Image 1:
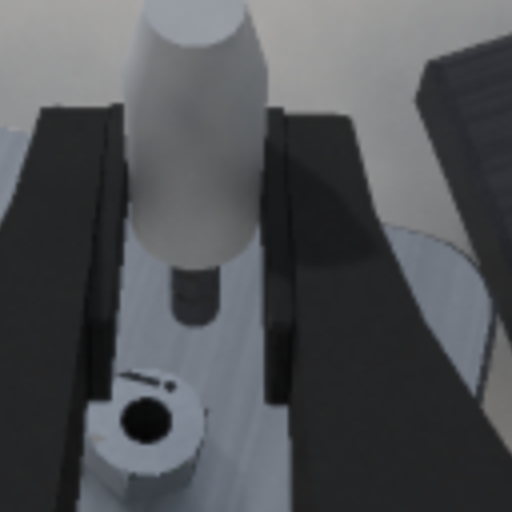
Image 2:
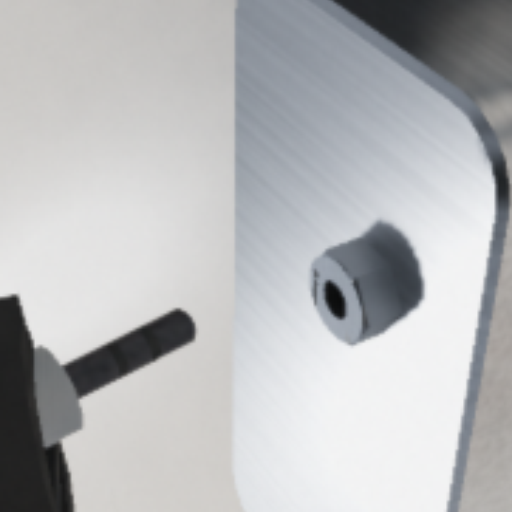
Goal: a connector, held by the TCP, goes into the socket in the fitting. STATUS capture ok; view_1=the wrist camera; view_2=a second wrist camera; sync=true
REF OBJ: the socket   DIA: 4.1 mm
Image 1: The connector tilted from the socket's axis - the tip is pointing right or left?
right
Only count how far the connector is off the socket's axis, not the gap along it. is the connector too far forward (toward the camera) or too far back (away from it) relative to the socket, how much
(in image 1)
too far back, 2 mm
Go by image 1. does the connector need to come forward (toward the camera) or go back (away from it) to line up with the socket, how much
forward, 2 mm
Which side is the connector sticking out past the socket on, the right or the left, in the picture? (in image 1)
right
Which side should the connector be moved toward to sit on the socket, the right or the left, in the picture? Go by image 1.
left
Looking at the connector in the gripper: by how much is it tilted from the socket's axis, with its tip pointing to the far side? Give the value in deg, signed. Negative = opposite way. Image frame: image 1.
4
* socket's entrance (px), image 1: (146, 420)
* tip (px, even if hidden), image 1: (195, 308)
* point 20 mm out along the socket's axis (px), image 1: (162, 287)
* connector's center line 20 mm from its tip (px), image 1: (195, 165)
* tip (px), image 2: (189, 322)
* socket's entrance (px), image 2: (335, 300)
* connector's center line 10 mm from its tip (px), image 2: (97, 368)
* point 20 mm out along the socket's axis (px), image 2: (152, 371)
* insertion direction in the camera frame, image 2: [0.89, -0.34, 0.30]
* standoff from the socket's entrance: 15 mm
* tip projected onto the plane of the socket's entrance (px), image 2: (324, 271)
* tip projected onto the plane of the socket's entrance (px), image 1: (180, 405)
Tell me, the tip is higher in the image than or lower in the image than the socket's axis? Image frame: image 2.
higher
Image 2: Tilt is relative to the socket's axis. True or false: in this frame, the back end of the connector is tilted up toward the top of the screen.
False
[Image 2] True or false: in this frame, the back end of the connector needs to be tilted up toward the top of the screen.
True
